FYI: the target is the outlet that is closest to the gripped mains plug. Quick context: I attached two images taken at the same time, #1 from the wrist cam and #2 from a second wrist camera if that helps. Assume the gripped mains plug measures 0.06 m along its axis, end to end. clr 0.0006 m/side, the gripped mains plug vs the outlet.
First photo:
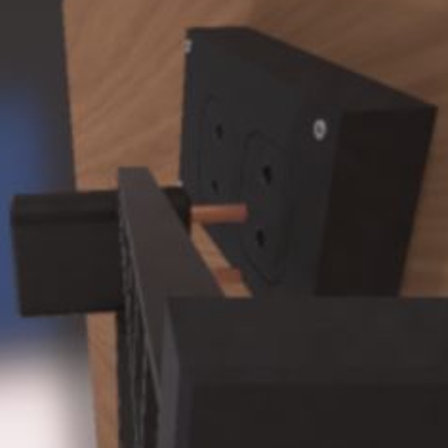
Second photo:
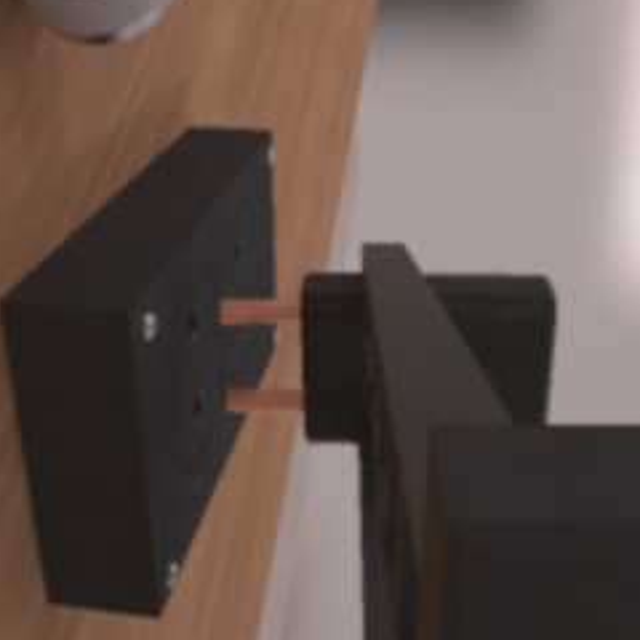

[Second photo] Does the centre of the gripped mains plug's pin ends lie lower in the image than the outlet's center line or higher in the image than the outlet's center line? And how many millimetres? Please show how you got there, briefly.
Tip at (222, 356), outlet at (196, 367)
Gap along the axis ≈ 7.5 mm
Pushed straight in, it lands at (184, 353)
Its miss has a component of 13.6 px toward the top of the picture
Scale that way ≈ 5.2 px/mm
Offset = 13.6 / 5.2 = 2.6 mm
Answer: higher, 2.6 mm
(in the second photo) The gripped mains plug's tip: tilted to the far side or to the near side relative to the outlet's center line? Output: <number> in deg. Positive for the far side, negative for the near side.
-4
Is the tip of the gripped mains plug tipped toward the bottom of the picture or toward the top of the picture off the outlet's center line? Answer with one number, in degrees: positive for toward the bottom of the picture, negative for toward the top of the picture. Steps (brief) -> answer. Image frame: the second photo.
Tip at (222, 356)
50 mm back along its center line: (491, 362)
If it were straight, that would be at (492, 379)
The difference has a component of 18.1 px toward the top of the picture
At about 5.54 px/mm, that's 18.1 / 5.54 = 3.3 mm
Its tail end leans asin(3.3 / 50) = 4° that way, so its tip points toward the bottom of the picture
Answer: 4
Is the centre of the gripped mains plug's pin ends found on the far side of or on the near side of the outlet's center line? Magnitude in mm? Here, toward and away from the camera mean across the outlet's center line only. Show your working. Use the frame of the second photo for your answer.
The second photo: tip at (222, 356), outlet at (196, 367)
The first photo: tip at (243, 244), outlet at (262, 207)
Let g be the gap along the axis, d the offset away from the second photo's camera, and s the offset downward in the second photo
s ≈ -2.6 mm
In the second photo it looks 4.7 mm out along the axis: 0.96 g + 0.28 d = 4.7
In the first photo it looks 9.2 mm across the axis (down is positive): -0.86 d - 0.51 s = 9.2
Solving: g = 7.6 mm, d = -9.2 mm
Answer: near side, 9.2 mm
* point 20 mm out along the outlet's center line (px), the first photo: (191, 213)
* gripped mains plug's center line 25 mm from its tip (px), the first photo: (148, 249)
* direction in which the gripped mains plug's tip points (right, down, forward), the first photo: [1.00, -0.05, 0.06]
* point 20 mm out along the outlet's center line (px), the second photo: (294, 376)
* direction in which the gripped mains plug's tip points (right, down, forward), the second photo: [-1.00, -0.01, 0.08]
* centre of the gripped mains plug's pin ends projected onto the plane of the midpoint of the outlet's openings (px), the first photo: (270, 241)
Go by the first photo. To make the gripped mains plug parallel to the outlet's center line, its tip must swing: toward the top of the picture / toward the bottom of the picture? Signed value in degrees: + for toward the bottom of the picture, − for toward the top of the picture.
-2
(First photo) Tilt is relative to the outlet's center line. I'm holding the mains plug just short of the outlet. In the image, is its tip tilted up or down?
Down
